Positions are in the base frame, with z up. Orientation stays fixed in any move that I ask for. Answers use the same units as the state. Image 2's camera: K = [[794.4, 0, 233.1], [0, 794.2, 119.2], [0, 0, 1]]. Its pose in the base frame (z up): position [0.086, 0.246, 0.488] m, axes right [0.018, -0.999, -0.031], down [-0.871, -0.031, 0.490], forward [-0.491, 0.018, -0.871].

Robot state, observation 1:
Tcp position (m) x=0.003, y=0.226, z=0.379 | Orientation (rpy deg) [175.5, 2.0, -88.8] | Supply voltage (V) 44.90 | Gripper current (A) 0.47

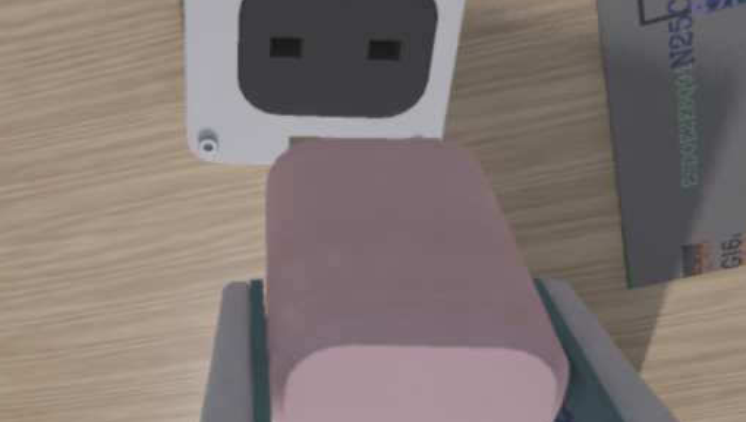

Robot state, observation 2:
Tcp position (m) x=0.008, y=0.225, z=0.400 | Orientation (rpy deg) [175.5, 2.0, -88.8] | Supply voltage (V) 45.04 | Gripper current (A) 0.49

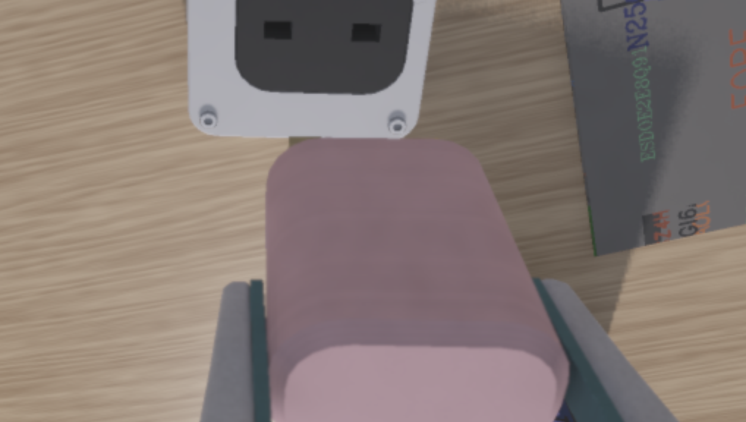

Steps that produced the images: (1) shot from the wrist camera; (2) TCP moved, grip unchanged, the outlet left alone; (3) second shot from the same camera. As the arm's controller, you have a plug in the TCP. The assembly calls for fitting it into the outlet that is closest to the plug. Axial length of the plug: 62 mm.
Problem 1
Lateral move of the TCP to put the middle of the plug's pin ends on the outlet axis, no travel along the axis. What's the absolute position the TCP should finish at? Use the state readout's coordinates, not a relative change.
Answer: x=0.008, y=0.229, z=0.400
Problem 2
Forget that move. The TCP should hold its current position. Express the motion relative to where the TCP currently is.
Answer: x=0.000, y=0.000, z=0.000
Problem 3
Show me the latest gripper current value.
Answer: 0.49 A
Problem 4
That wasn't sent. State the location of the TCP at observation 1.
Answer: x=0.003, y=0.226, z=0.379
